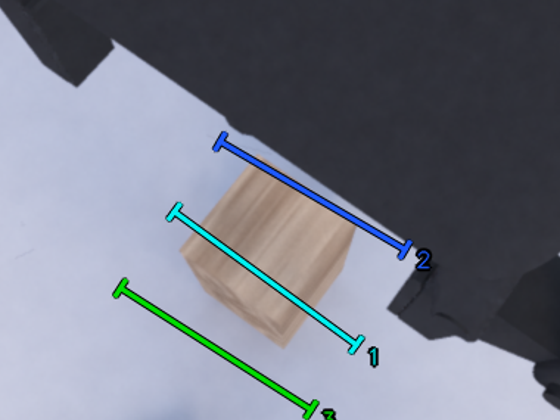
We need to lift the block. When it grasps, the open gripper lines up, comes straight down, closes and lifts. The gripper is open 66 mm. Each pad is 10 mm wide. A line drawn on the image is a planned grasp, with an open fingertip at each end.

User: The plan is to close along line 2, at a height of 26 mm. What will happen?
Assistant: A finger catches its edge, and pushes it aside.
